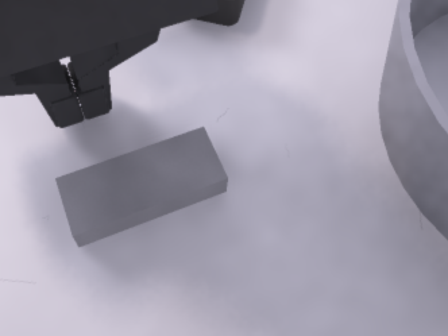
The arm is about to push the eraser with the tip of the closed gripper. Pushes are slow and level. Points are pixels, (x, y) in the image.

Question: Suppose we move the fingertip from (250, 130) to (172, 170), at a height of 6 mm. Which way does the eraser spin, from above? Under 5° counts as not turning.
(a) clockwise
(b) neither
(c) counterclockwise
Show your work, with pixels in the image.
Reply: In the image, it goes mostly left.
The center of mass is at (143, 185).
The push's line passes through the center of mass.
Pushing left, through the center of mass, slides it with almost no turn.
Answer: b
